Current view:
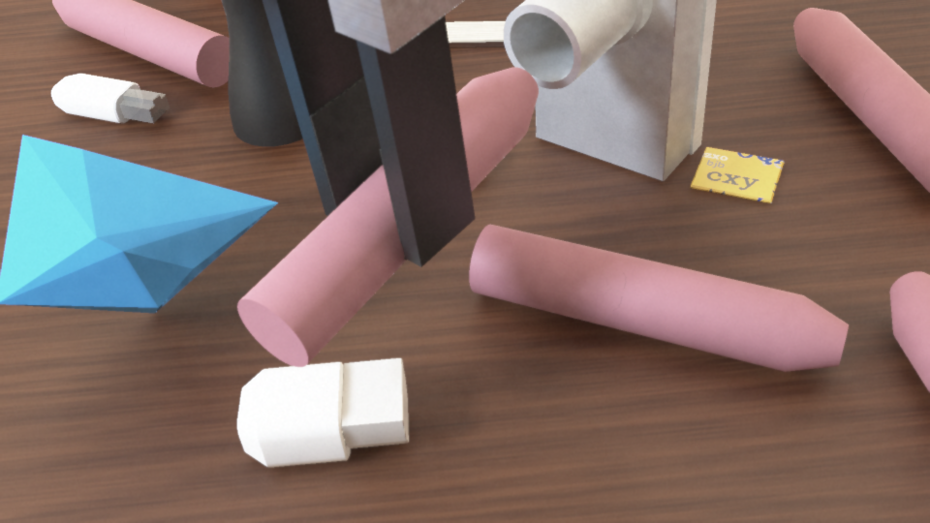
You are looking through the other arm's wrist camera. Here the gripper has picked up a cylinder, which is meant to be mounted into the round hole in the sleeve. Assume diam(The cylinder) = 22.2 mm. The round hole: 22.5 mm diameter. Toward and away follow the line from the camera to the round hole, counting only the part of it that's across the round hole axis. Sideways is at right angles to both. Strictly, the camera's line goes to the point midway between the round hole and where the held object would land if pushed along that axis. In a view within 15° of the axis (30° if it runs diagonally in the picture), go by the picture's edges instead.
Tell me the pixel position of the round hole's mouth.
(541, 47)
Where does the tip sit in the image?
(521, 84)
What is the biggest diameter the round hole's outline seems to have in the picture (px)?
76 px
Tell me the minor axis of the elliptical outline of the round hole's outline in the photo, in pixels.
55 px
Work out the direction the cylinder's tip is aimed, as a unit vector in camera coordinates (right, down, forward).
[0.58, -0.64, 0.51]
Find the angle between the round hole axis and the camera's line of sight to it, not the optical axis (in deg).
44°
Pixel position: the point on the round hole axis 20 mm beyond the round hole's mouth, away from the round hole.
(503, 79)
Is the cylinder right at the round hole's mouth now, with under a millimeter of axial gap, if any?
no
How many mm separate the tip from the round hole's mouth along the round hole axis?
11.0 mm
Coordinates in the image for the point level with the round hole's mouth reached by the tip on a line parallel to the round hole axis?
(541, 67)
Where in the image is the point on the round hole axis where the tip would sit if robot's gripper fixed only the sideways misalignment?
(520, 65)
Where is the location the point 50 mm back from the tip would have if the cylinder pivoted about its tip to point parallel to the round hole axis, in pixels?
(418, 173)
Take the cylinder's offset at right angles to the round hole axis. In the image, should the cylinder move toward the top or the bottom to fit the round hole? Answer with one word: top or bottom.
top
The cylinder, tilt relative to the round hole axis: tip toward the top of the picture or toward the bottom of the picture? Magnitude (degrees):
up, 3°
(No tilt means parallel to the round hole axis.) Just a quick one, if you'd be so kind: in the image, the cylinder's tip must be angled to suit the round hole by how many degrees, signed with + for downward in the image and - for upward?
+3°
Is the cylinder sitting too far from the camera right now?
Yes
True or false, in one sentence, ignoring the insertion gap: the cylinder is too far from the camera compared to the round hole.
True, it is too far from the camera.
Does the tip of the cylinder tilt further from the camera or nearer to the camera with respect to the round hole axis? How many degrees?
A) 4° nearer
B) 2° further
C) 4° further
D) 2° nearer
A
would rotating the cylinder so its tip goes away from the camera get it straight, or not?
yes
